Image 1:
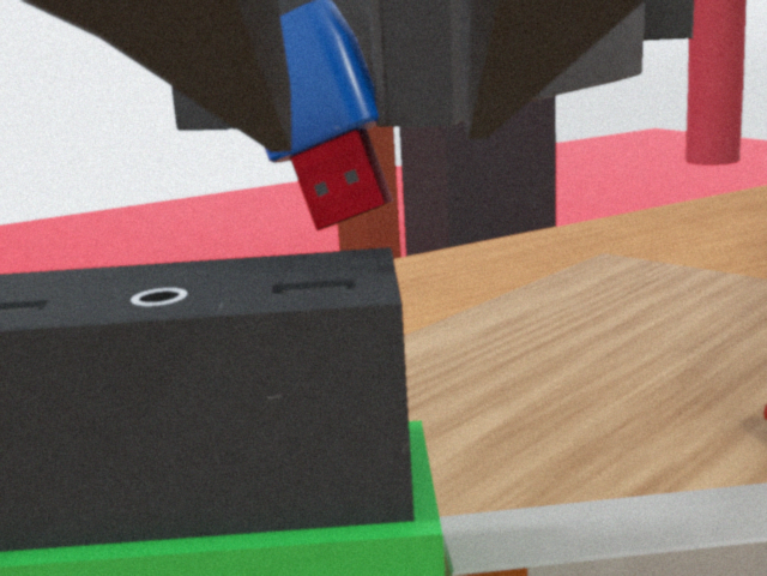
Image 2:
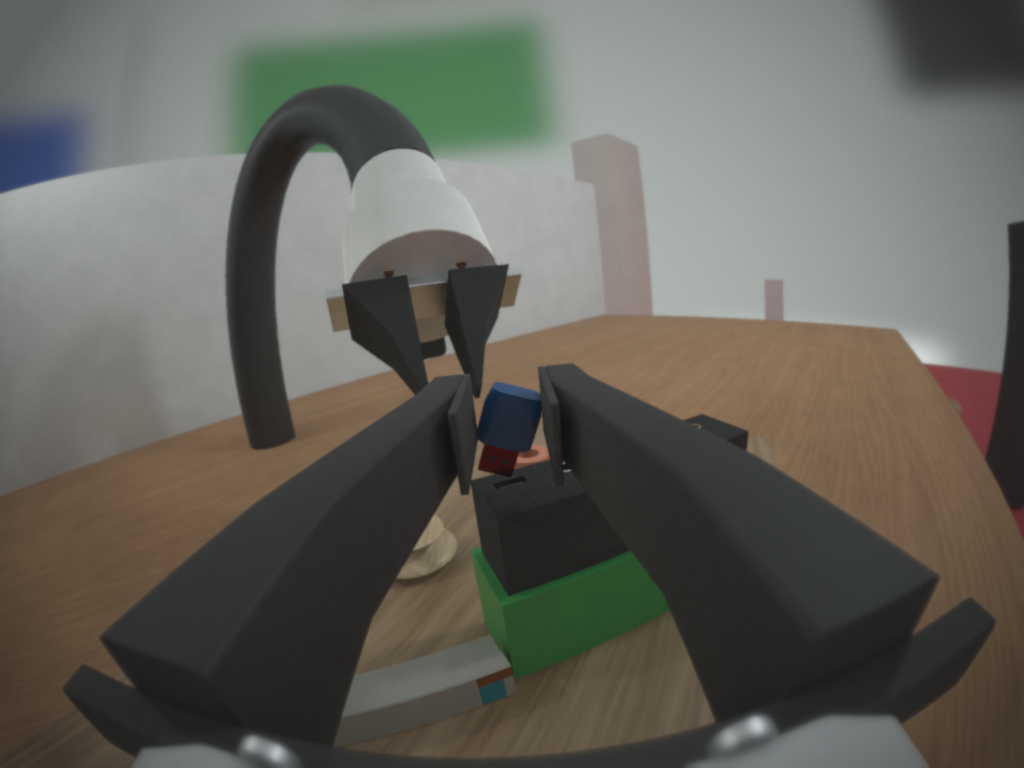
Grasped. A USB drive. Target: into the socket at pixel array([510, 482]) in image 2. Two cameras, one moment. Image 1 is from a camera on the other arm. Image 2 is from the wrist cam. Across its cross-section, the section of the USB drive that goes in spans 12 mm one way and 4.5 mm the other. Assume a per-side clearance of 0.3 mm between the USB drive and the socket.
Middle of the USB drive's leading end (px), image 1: [355, 217]
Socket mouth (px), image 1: [313, 286]
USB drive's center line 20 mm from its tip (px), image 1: [309, 92]
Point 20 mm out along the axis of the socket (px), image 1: [302, 152]
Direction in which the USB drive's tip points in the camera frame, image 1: [0.35, 0.94, 0.06]
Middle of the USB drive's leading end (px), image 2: [494, 470]
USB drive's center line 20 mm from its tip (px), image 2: [509, 421]
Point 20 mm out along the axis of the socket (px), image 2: [504, 432]
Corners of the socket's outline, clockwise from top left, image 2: [492, 483], [523, 475], [528, 480], [496, 489]
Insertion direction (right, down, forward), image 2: [0.10, 0.96, 0.25]
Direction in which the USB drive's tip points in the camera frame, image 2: [-0.25, 0.90, 0.35]
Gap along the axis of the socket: 9 mm
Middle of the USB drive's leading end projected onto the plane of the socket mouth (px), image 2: [497, 493]
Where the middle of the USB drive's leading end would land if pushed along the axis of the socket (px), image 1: [359, 273]

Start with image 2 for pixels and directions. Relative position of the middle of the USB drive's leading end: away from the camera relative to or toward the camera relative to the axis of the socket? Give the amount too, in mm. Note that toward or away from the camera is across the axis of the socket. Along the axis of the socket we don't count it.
Toward, 7 mm

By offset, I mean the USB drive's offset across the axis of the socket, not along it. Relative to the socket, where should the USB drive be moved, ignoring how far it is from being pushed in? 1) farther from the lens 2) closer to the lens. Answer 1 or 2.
1

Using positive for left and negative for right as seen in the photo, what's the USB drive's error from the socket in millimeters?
+5 mm

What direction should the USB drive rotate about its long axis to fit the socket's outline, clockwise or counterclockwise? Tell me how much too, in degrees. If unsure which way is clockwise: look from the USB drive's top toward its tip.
Counterclockwise, 21°

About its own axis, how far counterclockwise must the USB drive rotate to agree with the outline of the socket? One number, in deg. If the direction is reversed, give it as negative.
+21

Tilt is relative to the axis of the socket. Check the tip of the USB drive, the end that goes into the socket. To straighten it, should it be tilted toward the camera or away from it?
Toward the camera

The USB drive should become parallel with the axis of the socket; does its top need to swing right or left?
Left

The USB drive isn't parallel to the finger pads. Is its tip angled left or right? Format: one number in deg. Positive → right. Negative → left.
-20

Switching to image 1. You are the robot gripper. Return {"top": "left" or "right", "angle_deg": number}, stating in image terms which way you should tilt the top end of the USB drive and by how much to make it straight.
{"top": "right", "angle_deg": 16}

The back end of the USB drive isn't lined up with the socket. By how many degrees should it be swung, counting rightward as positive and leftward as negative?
+16°
